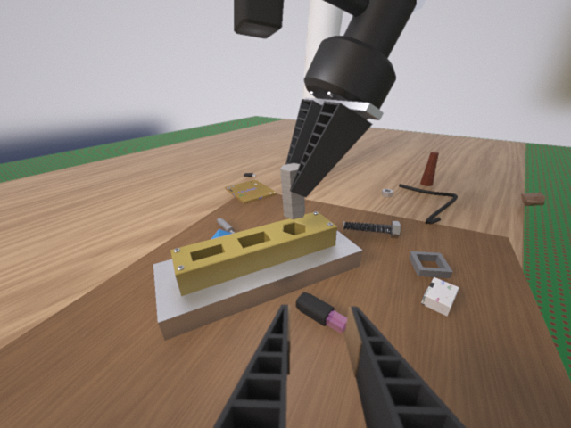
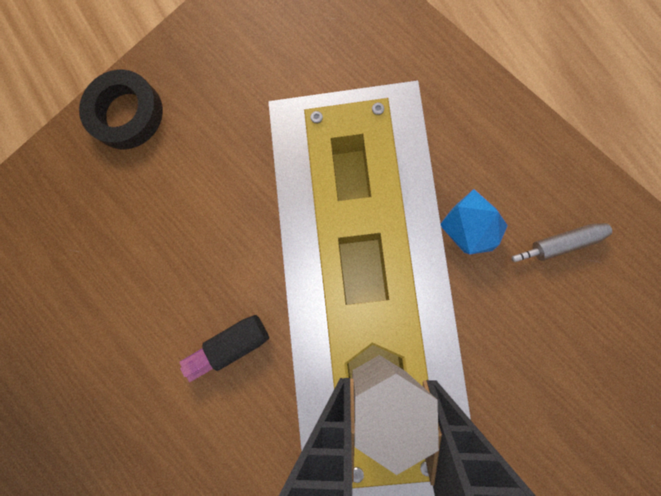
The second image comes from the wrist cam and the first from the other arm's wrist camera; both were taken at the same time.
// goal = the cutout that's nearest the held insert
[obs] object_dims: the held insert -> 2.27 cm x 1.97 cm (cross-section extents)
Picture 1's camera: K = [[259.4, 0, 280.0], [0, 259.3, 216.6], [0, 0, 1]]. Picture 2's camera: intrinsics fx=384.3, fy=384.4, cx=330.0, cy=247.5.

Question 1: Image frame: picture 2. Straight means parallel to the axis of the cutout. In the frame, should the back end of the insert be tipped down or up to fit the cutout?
down
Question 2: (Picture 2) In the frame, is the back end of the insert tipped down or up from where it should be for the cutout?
up
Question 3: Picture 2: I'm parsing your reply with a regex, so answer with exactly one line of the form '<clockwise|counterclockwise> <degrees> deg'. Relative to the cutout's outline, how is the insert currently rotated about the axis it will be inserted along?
clockwise 8 deg
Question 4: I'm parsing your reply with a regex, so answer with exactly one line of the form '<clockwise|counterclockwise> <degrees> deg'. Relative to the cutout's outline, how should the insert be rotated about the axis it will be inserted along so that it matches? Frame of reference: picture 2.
counterclockwise 8 deg
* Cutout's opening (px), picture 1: [294, 227]
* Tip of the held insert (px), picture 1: [294, 214]
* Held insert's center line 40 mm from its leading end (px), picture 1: [292, 176]
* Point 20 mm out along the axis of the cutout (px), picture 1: [294, 210]
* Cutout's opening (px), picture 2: [376, 378]
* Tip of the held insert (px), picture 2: [379, 387]
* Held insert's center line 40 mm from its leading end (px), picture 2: [391, 413]
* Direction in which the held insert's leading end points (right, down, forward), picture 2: [0.04, 0.18, 0.98]
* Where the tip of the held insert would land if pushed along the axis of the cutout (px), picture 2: [377, 378]
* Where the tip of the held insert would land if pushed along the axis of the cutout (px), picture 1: [294, 227]
